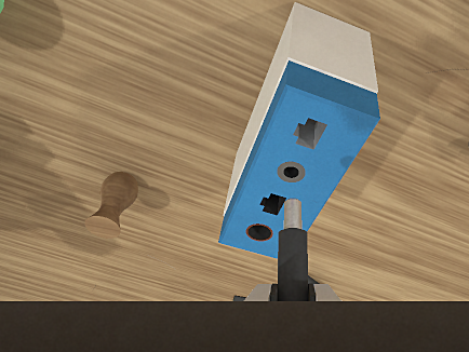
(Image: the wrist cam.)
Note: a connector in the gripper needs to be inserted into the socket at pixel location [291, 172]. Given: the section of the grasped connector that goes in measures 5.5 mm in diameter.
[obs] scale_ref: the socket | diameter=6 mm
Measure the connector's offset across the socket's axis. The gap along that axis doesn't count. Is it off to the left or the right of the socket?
right

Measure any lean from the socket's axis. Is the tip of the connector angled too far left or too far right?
Too far left

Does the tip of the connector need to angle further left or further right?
Further right

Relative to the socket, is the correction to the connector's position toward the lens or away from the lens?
Away from the lens

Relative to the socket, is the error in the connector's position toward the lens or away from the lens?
Toward the lens

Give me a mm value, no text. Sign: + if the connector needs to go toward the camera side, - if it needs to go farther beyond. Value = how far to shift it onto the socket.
-15

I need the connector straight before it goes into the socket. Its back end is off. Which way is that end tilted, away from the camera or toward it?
Away from the camera.

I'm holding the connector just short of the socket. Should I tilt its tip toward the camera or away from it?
Away from the camera.

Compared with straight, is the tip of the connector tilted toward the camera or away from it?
The tip is tilted 19.1° toward the camera.
